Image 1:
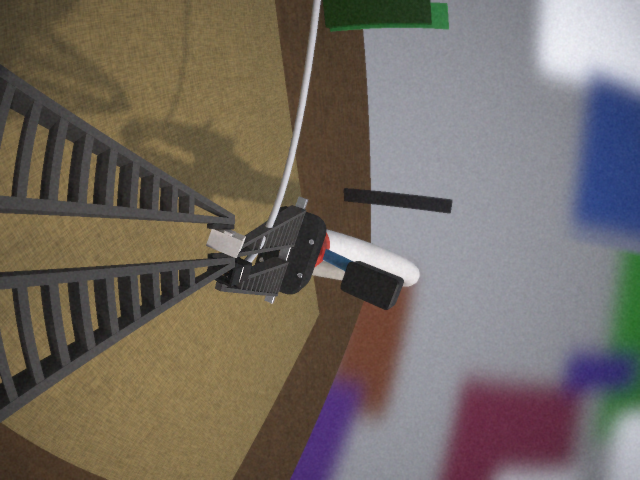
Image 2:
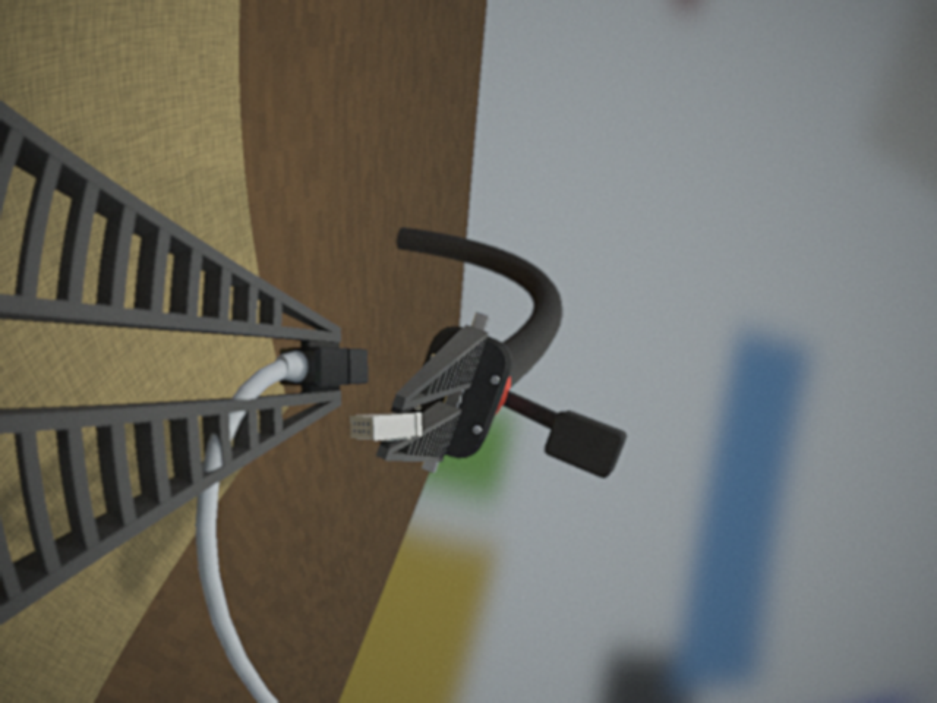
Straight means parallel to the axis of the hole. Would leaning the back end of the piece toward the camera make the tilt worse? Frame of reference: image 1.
Yes
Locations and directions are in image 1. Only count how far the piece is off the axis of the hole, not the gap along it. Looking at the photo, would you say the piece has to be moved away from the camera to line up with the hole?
Yes
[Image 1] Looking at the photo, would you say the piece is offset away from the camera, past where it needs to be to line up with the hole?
No
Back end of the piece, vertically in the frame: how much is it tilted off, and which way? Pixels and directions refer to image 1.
7°, down
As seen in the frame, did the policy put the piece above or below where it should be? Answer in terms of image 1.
Above
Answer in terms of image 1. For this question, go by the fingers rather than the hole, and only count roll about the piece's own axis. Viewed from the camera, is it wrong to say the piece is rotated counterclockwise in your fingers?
Yes
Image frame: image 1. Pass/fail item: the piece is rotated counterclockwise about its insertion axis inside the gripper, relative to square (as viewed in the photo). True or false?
False
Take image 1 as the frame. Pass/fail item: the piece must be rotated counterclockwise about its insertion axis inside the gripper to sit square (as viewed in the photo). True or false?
True
